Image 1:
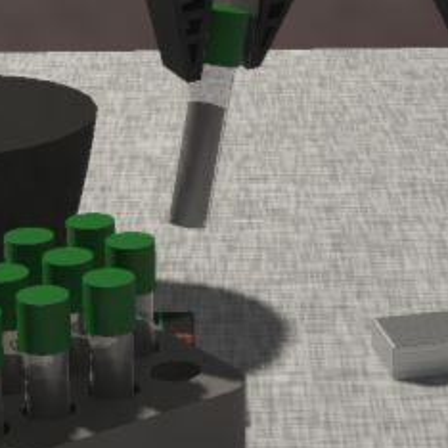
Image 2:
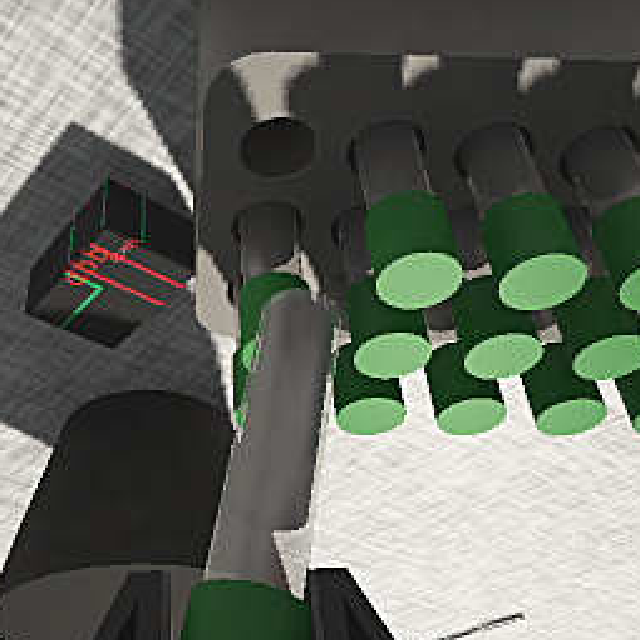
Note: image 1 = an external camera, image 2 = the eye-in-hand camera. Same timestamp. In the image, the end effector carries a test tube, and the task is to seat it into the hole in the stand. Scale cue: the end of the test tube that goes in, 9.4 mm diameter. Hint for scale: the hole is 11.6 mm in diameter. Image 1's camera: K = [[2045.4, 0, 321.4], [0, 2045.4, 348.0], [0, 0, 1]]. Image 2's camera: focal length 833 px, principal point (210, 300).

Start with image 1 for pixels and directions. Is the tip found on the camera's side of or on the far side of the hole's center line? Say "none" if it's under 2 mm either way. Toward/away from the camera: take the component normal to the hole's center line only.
Camera's side
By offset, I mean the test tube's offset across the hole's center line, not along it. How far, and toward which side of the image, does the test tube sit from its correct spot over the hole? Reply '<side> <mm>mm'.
right 3mm
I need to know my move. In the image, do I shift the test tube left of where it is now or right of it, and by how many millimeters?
Left of it, 3 mm
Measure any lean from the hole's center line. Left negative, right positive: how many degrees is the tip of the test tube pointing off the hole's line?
-11°
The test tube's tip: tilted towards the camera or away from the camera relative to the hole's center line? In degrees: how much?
Towards, 7°
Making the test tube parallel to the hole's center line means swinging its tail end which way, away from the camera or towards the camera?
Towards
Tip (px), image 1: (186, 224)
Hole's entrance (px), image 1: (174, 370)
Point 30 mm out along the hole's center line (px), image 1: (171, 245)
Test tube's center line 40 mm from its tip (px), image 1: (217, 41)
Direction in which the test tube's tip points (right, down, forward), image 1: [-0.18, 0.95, 0.26]
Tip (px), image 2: (302, 312)
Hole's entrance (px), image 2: (278, 150)
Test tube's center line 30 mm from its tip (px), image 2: (260, 548)
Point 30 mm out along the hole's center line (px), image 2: (296, 300)
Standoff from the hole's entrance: 36 mm
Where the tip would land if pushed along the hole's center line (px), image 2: (278, 121)
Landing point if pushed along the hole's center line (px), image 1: (190, 377)
